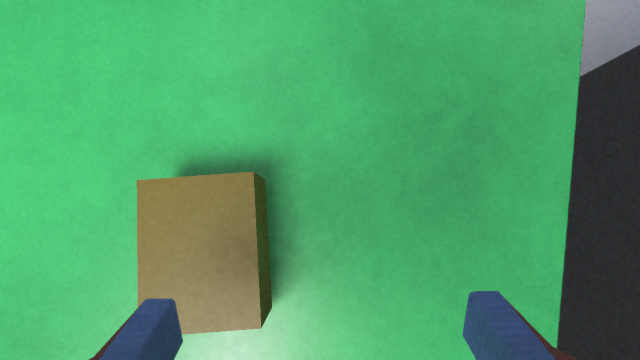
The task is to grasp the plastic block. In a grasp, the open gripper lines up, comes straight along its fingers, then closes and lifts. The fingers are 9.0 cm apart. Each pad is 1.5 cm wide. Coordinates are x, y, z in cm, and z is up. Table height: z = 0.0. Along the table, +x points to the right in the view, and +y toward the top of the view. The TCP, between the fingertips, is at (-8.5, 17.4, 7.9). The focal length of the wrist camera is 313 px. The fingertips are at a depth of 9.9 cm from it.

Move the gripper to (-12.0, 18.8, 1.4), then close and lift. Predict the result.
A finger hits the plastic block on the way in.
